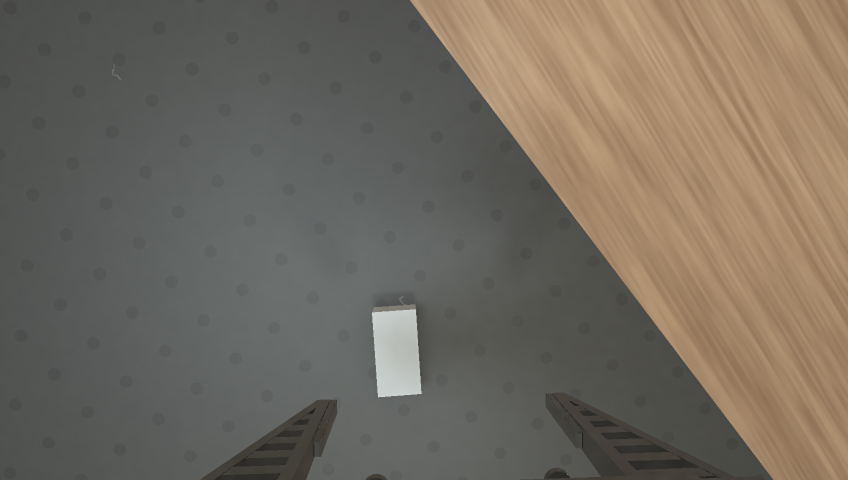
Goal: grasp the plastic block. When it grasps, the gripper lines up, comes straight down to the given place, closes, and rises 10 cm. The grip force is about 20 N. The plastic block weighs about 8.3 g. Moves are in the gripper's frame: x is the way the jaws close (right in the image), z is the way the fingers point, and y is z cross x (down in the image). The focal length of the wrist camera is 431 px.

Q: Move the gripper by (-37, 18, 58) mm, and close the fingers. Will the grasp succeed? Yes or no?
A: No

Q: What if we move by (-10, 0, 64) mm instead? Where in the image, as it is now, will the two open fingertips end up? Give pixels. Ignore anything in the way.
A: (337, 349) and (482, 345)

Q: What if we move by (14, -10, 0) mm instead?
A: (379, 376) and (586, 370)
